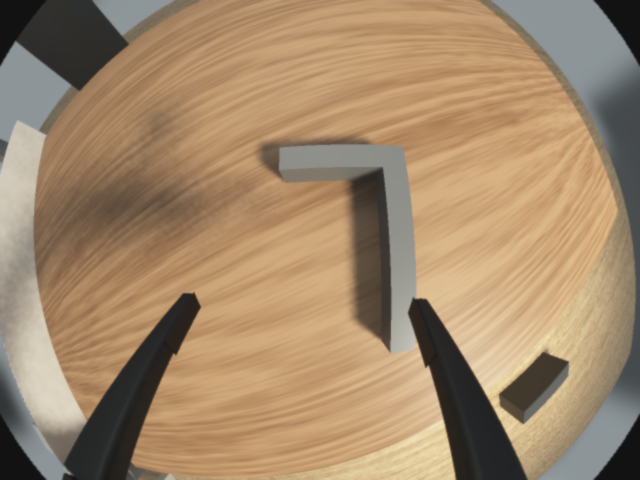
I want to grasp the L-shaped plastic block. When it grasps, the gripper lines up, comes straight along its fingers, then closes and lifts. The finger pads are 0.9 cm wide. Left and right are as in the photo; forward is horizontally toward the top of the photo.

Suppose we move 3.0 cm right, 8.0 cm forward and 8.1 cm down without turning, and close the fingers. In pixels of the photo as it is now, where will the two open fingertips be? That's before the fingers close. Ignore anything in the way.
(292, 182) and (404, 184)

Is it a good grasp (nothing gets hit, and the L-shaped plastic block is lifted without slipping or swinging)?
Yes.

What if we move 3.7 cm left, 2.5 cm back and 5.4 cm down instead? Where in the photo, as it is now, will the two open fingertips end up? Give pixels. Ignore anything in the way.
(196, 317) and (322, 328)

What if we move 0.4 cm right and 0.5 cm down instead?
(210, 298) and (413, 302)
